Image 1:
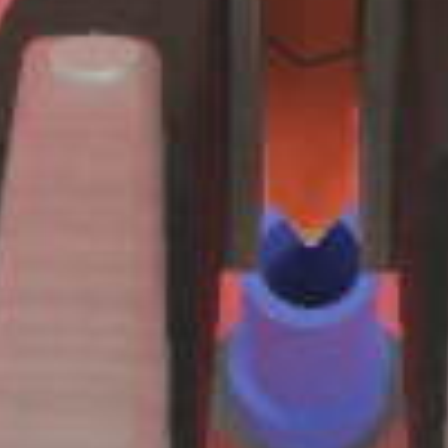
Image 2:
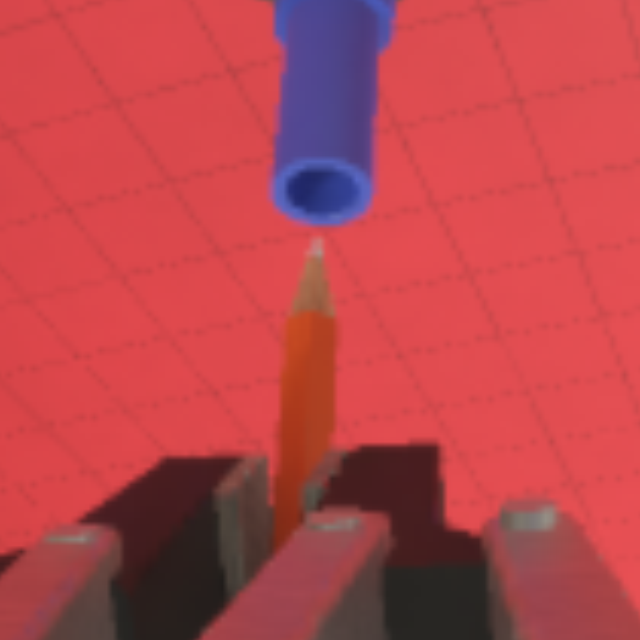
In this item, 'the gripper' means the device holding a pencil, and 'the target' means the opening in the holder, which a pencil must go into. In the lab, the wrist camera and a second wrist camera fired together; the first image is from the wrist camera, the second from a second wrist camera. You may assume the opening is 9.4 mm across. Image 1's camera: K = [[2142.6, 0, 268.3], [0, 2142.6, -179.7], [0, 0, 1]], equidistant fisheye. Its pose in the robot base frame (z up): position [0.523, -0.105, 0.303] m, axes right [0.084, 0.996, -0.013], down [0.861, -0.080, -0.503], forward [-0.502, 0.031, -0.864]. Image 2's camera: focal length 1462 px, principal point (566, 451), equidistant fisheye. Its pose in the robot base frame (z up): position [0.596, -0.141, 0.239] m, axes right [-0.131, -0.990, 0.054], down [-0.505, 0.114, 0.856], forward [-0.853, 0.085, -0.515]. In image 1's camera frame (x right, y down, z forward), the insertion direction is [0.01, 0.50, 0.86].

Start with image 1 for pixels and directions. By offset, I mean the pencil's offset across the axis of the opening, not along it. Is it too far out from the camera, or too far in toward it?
Too far in toward the camera, 1.6 mm.
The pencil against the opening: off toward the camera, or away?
toward the camera
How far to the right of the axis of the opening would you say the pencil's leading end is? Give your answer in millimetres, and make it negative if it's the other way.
0.0
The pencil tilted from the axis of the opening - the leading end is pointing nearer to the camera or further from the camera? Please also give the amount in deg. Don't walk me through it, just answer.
0°
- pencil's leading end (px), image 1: (310, 243)
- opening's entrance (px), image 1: (310, 259)
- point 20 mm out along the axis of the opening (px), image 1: (311, 183)
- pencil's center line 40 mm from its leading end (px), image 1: (313, 60)
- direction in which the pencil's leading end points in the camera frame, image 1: [0.01, 0.50, 0.86]
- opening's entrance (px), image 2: (321, 192)
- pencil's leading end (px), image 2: (316, 240)
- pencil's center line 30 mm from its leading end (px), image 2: (305, 448)
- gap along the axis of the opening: 9.1 mm
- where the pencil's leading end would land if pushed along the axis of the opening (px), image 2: (320, 184)
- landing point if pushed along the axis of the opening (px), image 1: (310, 275)
